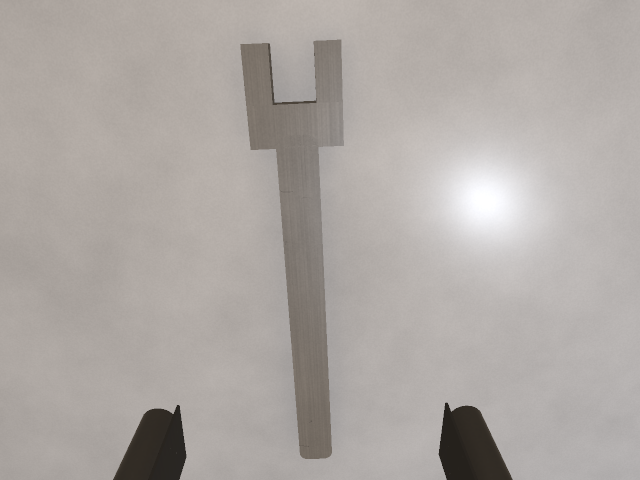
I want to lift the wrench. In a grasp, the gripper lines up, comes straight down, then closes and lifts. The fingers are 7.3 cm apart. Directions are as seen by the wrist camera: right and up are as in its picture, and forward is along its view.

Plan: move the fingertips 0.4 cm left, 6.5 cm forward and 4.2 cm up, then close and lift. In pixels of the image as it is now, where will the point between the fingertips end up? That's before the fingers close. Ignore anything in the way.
(305, 268)

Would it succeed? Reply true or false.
true

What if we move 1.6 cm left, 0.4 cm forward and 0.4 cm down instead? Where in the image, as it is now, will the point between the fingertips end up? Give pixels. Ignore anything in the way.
(257, 439)

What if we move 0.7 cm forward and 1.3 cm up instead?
(312, 375)
